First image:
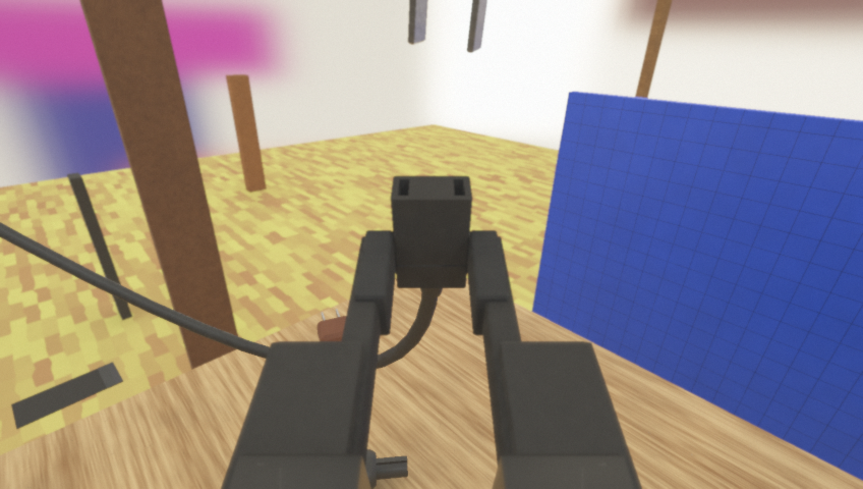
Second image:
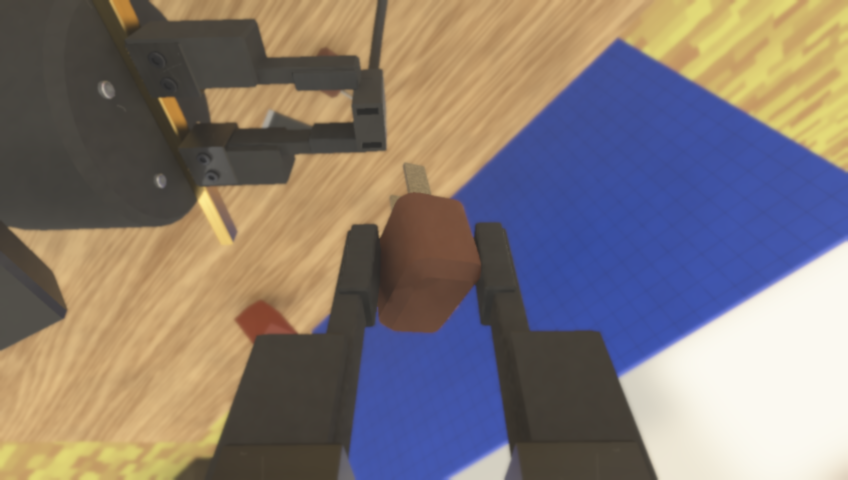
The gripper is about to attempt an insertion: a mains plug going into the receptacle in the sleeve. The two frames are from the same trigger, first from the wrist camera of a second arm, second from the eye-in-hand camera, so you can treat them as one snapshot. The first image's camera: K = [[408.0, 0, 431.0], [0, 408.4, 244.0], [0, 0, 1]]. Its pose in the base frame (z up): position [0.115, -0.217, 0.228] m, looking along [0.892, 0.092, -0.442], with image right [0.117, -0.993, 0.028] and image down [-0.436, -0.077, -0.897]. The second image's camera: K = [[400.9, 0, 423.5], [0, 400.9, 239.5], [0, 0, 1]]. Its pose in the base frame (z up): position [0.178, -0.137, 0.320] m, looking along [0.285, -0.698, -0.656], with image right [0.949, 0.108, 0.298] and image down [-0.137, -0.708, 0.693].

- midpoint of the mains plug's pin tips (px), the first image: [444, 47]
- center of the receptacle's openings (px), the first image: [431, 187]
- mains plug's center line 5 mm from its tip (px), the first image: [447, 20]
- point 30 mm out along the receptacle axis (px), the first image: [431, 45]
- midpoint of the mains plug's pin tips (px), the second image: [406, 181]
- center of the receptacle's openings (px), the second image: [369, 128]
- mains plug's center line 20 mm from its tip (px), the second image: [415, 230]
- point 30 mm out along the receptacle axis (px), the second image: [366, 182]
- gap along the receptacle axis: 0.027 m
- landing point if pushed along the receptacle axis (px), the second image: [403, 134]
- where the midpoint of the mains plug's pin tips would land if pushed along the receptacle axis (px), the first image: [442, 163]
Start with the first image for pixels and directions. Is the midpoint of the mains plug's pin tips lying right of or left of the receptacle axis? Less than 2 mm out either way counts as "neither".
right
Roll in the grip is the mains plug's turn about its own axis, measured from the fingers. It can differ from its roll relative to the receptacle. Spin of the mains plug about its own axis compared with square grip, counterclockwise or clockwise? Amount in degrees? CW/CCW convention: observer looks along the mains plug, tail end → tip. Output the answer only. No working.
22° clockwise
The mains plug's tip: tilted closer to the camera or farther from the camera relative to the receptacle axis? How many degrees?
5° closer
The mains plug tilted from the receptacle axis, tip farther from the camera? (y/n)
no
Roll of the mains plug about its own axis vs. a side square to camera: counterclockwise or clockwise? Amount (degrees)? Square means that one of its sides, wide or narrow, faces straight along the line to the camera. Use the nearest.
19° clockwise
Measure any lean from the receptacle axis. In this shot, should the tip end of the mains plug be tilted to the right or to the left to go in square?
It should be tilted to the right.
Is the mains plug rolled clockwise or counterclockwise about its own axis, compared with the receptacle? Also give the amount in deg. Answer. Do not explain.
22° clockwise
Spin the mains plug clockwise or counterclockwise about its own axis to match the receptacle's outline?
counterclockwise
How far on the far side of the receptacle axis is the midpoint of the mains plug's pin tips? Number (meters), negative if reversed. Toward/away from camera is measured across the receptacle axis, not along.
0.011
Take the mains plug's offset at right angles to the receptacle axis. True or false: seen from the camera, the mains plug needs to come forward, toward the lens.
True
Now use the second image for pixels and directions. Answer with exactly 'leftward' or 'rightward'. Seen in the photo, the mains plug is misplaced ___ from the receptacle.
rightward
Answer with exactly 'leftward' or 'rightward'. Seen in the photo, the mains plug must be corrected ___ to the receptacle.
leftward
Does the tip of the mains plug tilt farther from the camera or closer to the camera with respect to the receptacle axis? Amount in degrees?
4° closer
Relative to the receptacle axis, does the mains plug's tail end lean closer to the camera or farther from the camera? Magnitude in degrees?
4° farther
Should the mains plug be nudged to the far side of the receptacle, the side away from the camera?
No
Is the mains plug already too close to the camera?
No
